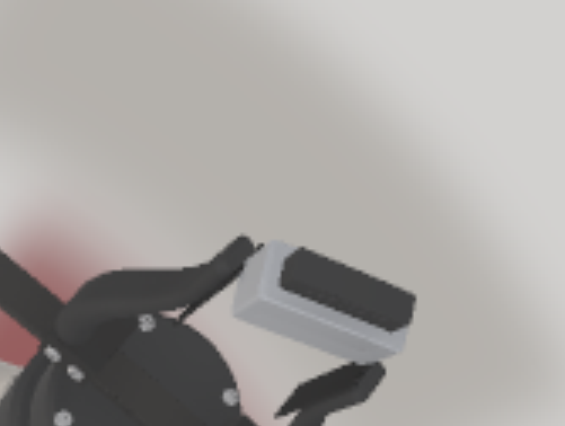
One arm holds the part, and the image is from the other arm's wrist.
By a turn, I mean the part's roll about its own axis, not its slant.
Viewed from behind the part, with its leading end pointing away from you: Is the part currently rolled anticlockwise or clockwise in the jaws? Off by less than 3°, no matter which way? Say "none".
clockwise
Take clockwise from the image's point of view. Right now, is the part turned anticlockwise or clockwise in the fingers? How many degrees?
anticlockwise, 25°
